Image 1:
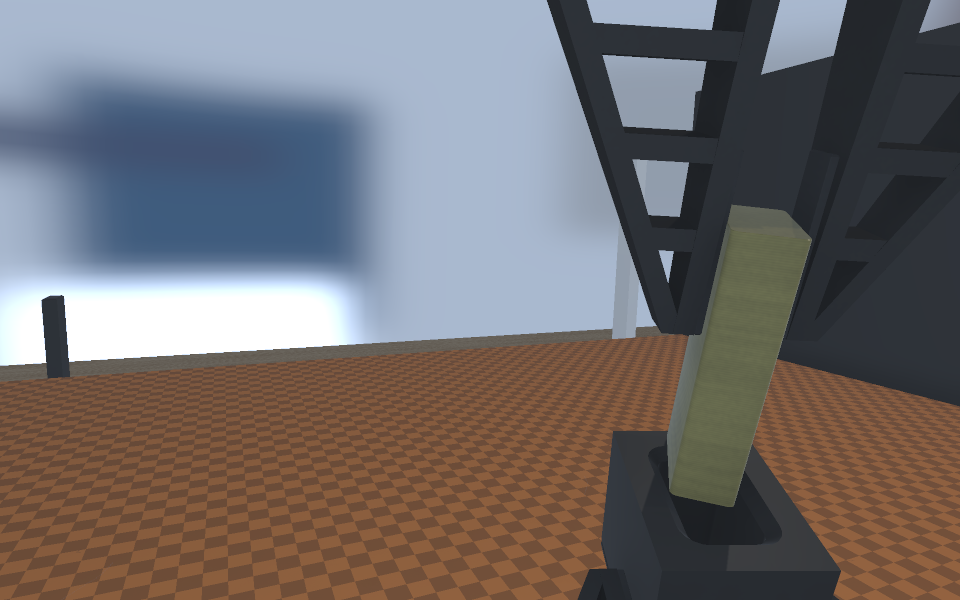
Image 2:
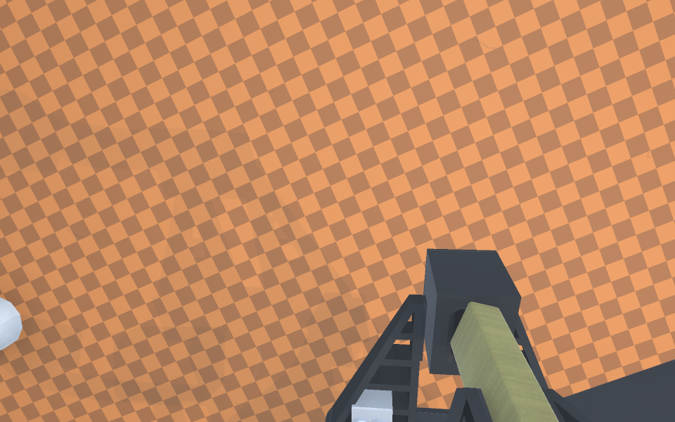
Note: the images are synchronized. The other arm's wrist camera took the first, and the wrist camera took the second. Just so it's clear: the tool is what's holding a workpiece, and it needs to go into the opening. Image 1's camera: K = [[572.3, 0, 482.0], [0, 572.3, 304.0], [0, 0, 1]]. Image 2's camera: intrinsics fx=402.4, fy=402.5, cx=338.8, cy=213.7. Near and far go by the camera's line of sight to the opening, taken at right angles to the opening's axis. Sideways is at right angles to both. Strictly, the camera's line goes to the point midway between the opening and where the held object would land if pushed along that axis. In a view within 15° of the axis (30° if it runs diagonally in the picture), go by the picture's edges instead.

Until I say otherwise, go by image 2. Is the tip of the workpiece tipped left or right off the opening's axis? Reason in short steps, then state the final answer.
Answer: Tip at [474, 326]
30 mm back along its center line: [506, 405]
If it were straight, that would be at [499, 405]
The difference has a component of 6.7 px right
At about 4.11 px/mm, that's 6.7 / 4.11 = 1.6 mm
Its back end leans asin(1.6 / 30) = 3° that way, so its tip points left
Final answer: left
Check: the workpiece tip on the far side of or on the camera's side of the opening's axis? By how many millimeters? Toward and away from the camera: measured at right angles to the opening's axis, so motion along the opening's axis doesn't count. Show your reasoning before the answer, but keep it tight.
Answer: Image 2: tip at [474, 326], opening at [472, 337]
Image 1: tip at [697, 467], opening at [709, 489]
Let g be the gap along the axis, d the offset away from image 2's camera, and s the offset to the right in image 2
s ≈ 1.5 mm
In image 2 it looks -3.2 mm out along the axis: 0.67 g + 0.74 d - 0.01 s = -3.2
In image 1 it looks 3.2 mm out along the axis: 0.79 g - 0.42 d + 0.45 s = 3.2
Solving: g = 0.6 mm, d = -4.9 mm
Final answer: camera's side, 4.9 mm
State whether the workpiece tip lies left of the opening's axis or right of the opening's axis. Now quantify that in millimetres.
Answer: right, 1.5 mm
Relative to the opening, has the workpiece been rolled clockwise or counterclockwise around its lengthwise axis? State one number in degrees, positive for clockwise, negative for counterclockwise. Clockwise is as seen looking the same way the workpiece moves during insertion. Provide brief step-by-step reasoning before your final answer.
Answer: Across its tip, its midline runs from [459, 323] to [489, 329]
Matched to the opening, that would run from [458, 326] to [490, 326]
So it's rolled about 15° clockwise
Final answer: 15
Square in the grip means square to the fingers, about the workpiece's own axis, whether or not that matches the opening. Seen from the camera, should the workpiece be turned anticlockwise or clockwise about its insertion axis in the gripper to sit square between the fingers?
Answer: Anticlockwise
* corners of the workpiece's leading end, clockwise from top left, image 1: [666, 433], [722, 443], [734, 508], [669, 494]
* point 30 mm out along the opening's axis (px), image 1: [740, 329]
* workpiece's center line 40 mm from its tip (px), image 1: [752, 251]
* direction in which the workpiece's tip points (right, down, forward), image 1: [-0.06, 0.92, 0.39]
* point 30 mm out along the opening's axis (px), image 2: [497, 417]
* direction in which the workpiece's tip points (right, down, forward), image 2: [0.03, -0.41, 0.91]
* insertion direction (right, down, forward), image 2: [0.09, -0.41, 0.91]
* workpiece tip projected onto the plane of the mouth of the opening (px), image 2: [473, 325]
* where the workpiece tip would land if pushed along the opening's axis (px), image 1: [697, 470]
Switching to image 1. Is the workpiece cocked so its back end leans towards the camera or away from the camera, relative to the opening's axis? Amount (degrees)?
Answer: away, 2°
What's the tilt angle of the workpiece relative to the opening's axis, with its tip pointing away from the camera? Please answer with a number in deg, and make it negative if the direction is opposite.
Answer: -2
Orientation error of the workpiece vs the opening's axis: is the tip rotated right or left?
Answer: left
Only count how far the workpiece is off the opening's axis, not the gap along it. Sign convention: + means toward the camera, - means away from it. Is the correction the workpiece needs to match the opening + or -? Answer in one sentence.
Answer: The correction is +.
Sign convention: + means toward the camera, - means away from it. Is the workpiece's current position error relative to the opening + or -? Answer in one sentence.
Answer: The error is -.
